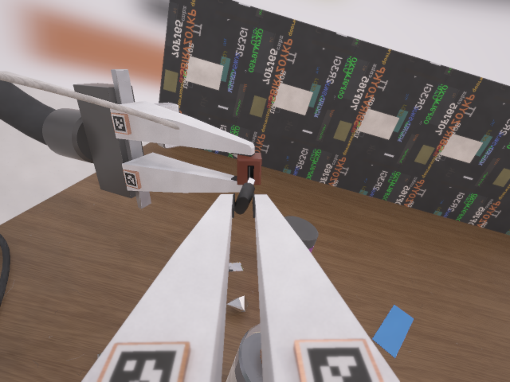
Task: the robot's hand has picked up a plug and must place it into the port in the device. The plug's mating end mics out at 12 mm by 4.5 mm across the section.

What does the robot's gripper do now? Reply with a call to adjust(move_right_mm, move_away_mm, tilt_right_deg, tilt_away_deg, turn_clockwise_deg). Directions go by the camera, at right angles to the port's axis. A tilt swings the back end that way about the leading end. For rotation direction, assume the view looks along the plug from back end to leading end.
adjust(1.5, -3.5, 10, 1, -21)
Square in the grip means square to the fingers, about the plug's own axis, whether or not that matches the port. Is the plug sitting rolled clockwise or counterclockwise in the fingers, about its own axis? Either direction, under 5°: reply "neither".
clockwise
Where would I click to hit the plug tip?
(249, 185)
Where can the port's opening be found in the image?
(250, 173)
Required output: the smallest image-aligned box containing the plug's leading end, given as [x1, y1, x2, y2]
[243, 177, 255, 193]
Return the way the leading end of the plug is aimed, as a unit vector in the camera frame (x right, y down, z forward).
[0.14, -0.43, 0.89]
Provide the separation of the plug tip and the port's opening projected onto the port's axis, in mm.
14.7 mm
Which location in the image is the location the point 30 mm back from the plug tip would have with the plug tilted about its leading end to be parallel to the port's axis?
(249, 206)
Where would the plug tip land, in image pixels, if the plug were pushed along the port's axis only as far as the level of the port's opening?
(248, 177)
